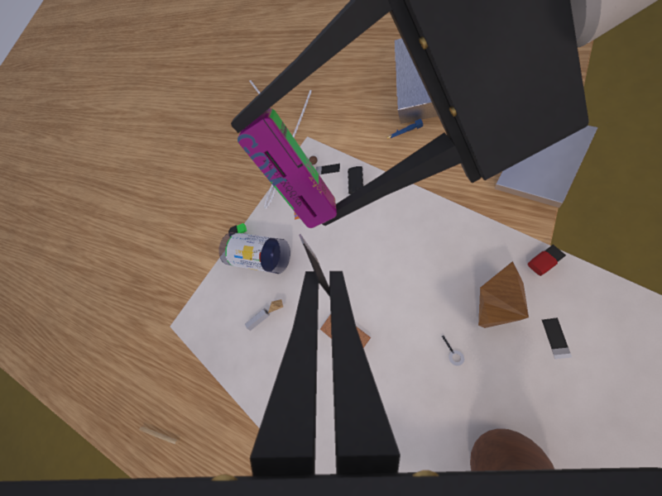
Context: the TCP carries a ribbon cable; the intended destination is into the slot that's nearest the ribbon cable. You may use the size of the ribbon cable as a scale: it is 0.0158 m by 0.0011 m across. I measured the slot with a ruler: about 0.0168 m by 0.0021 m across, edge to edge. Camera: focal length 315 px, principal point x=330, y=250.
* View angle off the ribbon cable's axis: 31°
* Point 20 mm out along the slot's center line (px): x=307, y=227
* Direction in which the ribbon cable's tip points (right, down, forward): [-0.26, -0.49, 0.83]
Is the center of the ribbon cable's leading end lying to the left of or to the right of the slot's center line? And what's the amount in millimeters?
Right, 0.5 mm
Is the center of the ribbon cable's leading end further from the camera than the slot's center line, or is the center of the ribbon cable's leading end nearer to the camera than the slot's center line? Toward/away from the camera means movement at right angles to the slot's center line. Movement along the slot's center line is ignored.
Further
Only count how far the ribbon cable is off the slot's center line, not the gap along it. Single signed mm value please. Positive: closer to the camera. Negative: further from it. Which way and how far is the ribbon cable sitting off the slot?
-3.6
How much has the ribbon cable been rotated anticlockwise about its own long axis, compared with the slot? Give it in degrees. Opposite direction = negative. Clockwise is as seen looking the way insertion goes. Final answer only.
-4
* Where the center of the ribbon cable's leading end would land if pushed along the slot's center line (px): x=308, y=212
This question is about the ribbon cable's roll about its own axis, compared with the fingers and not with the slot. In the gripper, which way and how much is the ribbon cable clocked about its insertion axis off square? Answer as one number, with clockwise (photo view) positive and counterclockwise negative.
-29°
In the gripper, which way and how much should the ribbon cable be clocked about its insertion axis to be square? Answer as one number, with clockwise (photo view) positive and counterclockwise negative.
29°
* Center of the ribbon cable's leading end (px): x=307, y=245
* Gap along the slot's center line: 30.2 mm
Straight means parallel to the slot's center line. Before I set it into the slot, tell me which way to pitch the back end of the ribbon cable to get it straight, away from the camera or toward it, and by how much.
Away from the camera by 12°
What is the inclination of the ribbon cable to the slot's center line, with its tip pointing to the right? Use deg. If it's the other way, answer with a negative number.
-13
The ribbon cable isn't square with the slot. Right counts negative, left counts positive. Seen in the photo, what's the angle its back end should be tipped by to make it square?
13°
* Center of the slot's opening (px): x=307, y=206
